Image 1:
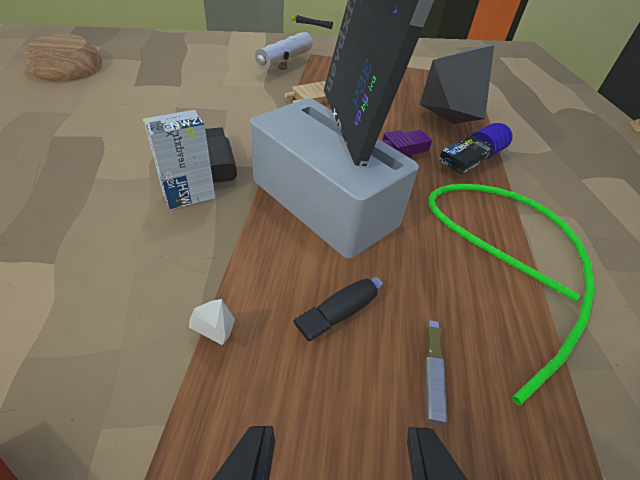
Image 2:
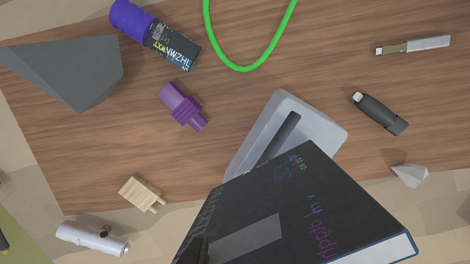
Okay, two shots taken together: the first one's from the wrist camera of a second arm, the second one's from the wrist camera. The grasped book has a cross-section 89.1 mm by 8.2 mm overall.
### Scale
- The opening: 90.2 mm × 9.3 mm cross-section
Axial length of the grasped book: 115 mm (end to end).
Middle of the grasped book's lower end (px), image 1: (342, 124)
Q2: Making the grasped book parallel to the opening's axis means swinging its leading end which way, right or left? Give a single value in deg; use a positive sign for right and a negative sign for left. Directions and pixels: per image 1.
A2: 10
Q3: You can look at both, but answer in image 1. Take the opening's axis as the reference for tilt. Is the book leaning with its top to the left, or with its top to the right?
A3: Top to the right
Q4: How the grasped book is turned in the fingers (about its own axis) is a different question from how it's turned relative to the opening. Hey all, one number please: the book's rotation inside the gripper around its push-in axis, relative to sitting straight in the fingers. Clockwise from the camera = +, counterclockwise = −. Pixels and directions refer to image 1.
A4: -28°
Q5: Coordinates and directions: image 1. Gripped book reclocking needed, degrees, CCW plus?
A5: -28°
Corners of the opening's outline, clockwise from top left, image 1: (300, 109), (310, 106), (404, 165), (395, 170)
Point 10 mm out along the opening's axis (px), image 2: (265, 166)
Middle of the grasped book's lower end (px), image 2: (260, 170)
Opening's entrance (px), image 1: (348, 135)
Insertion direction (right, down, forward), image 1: [-0.08, 0.69, 0.72]
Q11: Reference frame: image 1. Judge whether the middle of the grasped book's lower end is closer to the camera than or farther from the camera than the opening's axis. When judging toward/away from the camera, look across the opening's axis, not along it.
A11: Farther
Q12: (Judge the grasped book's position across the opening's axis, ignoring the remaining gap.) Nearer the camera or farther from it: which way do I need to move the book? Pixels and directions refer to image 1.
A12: Nearer the camera.
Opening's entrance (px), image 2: (264, 160)
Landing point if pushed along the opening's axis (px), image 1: (341, 131)
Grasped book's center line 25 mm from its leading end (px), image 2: (260, 182)
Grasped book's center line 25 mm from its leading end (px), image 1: (354, 90)
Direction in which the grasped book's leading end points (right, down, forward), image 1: [-0.24, 0.66, 0.71]
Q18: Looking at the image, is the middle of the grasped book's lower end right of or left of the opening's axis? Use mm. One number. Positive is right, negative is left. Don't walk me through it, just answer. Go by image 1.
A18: -5.1
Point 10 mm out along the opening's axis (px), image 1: (350, 122)
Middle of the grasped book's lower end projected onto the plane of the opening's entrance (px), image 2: (260, 167)
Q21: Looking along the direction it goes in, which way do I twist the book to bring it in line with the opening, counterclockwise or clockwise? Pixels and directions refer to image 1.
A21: Twist it 30° counterclockwise.
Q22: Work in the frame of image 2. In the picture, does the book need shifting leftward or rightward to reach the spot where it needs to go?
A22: It needs shifting rightward.
